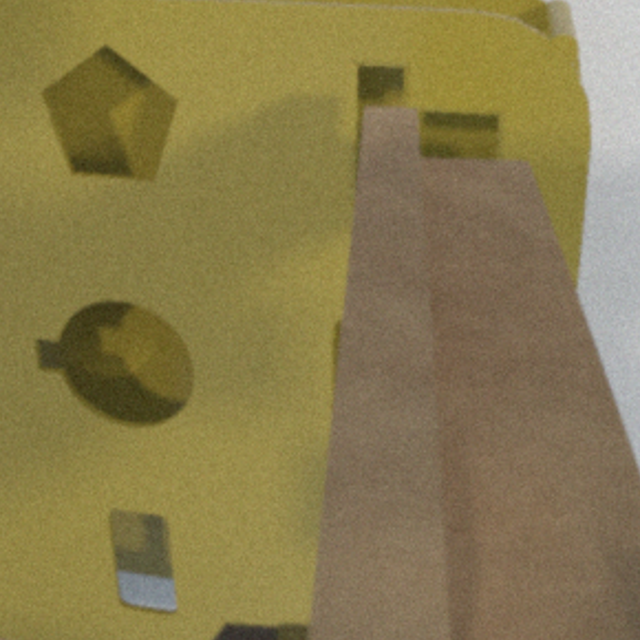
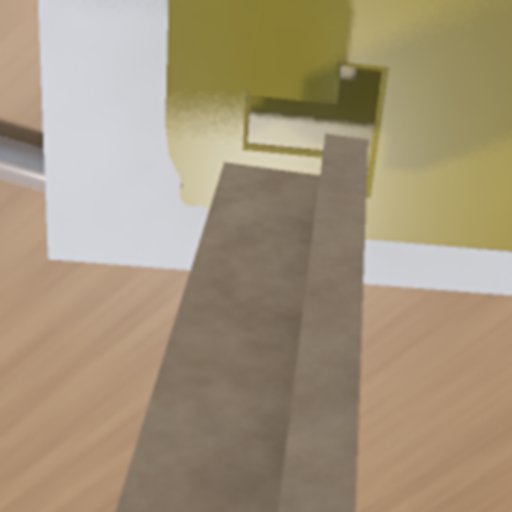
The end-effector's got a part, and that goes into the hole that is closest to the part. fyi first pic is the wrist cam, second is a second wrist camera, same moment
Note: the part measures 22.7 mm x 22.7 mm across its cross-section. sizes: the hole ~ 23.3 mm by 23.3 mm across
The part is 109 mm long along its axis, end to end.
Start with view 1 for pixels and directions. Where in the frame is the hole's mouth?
(426, 139)
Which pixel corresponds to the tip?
(444, 186)
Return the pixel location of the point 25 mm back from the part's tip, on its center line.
(453, 254)
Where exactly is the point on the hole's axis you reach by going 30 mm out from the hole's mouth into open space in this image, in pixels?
(407, 206)
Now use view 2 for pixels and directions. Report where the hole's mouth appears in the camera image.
(312, 128)
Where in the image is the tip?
(291, 193)
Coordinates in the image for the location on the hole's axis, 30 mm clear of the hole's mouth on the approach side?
(323, 192)
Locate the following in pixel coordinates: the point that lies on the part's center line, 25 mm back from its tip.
(279, 263)
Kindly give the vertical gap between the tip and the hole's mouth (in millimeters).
26.9
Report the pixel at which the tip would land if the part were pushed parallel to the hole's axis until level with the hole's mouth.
(285, 136)
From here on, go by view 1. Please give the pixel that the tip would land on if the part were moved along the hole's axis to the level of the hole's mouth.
(456, 129)
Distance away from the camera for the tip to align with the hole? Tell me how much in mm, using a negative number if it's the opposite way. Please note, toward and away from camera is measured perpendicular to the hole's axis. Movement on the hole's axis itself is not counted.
2.9
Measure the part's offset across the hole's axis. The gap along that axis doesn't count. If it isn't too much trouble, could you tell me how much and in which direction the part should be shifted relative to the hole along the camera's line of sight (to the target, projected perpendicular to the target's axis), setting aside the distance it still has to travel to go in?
2.9 mm away from the camera
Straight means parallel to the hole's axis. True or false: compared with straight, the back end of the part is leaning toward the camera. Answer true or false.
true
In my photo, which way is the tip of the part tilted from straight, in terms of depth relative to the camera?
Away from the camera
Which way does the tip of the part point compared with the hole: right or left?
Left
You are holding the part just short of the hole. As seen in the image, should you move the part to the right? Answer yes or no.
No
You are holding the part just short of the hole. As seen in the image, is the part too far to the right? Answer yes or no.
Yes
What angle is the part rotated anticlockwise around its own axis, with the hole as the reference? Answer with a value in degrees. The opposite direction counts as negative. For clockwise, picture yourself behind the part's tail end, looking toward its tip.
0
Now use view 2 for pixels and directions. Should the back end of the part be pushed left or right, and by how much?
Right, 6°
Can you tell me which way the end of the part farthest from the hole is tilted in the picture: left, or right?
Left
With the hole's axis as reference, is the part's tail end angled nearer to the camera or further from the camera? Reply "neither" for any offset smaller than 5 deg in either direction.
neither
